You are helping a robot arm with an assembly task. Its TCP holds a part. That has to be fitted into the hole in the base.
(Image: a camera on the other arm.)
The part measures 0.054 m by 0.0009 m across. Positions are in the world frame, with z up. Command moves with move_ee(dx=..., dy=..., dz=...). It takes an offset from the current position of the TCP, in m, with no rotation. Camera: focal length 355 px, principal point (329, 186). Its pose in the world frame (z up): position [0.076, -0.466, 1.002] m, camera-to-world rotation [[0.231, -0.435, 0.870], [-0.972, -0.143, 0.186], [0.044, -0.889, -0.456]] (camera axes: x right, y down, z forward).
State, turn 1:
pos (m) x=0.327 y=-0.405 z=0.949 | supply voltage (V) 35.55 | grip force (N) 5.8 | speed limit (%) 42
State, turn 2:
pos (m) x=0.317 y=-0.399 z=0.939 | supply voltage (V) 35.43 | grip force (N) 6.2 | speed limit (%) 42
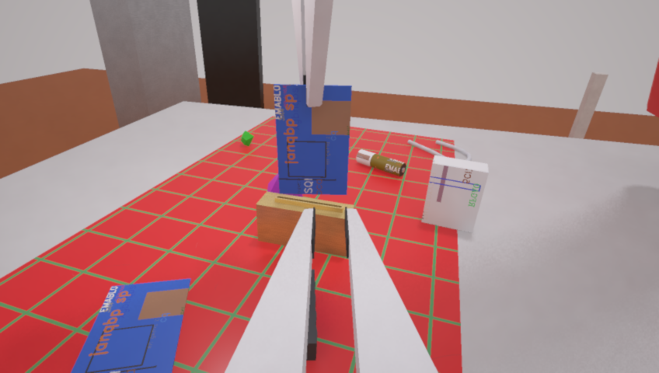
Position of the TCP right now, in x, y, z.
x=0.317 y=-0.399 z=0.939
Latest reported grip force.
6.2 N
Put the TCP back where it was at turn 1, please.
move_ee(dx=0.010, dy=-0.006, dz=0.010)
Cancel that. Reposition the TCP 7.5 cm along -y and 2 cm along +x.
move_ee(dx=0.020, dy=-0.075, dz=0.000)
